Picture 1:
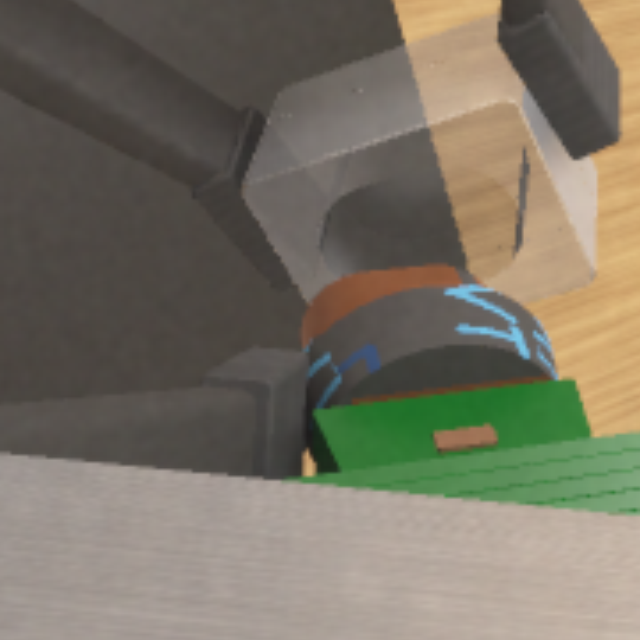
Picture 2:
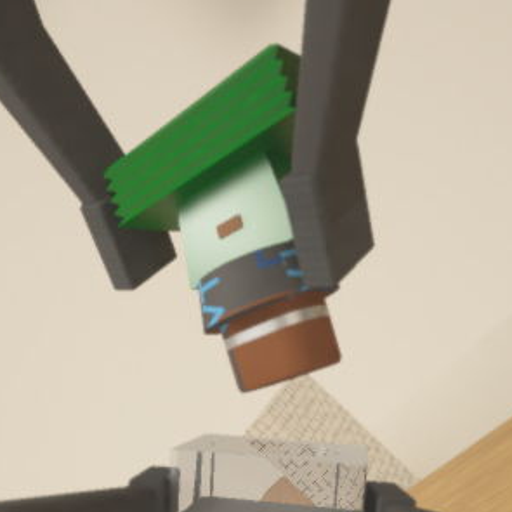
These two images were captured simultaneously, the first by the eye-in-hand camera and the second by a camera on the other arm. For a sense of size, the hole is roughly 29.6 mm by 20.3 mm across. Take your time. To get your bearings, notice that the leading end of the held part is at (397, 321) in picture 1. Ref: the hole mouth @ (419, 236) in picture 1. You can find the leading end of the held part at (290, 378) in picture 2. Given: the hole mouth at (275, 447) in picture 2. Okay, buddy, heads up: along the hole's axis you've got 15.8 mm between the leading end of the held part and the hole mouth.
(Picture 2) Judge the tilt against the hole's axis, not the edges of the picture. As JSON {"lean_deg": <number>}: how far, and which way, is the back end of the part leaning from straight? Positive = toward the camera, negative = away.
{"lean_deg": -4}
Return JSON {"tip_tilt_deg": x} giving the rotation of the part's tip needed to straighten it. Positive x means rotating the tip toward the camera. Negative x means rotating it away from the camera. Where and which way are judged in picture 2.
{"tip_tilt_deg": -4}
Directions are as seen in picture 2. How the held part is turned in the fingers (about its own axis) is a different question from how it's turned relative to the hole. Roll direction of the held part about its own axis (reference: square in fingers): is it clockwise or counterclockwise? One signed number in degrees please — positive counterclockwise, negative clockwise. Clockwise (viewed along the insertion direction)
1
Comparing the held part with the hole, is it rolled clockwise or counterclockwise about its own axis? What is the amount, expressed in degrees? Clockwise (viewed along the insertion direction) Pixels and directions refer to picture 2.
Clockwise, 26°
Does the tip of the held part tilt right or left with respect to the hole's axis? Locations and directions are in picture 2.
Right
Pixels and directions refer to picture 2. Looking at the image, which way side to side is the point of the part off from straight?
Right
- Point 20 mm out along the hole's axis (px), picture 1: (401, 327)
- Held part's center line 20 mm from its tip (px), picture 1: (432, 407)
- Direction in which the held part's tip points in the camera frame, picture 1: [-0.26, -0.54, 0.80]
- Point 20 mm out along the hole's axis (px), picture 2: (281, 359)
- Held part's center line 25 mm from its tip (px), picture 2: (258, 270)
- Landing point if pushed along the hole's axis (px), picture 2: (285, 447)
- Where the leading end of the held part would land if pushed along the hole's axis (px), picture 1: (411, 250)
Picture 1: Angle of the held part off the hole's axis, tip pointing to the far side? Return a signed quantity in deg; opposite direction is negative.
11
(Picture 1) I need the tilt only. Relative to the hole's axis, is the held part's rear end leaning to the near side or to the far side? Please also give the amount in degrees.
Near side, 11°
